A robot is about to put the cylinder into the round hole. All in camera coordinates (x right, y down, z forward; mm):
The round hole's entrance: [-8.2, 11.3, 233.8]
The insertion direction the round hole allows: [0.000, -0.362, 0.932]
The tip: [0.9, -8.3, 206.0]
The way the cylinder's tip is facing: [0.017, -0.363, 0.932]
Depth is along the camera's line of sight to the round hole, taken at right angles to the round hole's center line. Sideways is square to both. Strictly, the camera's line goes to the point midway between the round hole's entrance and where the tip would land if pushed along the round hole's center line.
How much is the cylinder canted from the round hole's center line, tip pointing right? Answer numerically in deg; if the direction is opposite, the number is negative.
1
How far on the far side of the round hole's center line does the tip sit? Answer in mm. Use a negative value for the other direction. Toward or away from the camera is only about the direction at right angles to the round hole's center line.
-29
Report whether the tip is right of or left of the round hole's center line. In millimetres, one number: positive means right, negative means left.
8
